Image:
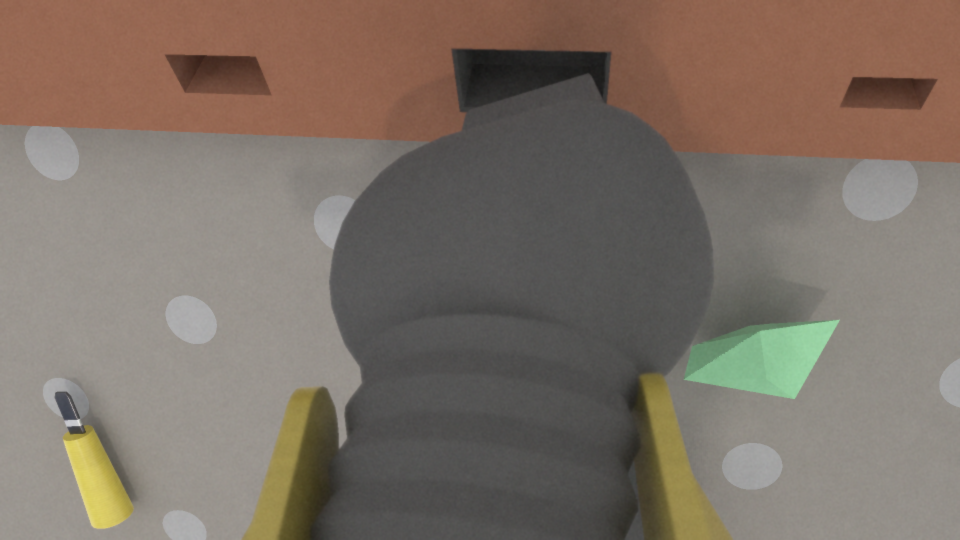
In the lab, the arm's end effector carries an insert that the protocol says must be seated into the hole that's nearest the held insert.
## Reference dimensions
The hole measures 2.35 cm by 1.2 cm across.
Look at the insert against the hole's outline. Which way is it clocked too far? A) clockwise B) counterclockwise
B

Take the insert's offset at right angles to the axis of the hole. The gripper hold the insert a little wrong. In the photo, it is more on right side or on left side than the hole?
Right side

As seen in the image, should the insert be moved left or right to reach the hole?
Left

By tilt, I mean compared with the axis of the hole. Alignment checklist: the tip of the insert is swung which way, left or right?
right

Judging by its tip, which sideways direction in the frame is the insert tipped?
Right

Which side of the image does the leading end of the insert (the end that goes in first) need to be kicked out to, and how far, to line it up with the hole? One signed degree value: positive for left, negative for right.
2°

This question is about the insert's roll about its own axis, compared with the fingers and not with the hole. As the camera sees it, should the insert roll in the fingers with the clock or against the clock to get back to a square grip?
with the clock

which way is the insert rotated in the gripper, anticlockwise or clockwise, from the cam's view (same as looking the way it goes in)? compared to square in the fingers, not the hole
anticlockwise

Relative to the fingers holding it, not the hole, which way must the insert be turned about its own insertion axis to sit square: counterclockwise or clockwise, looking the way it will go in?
Clockwise
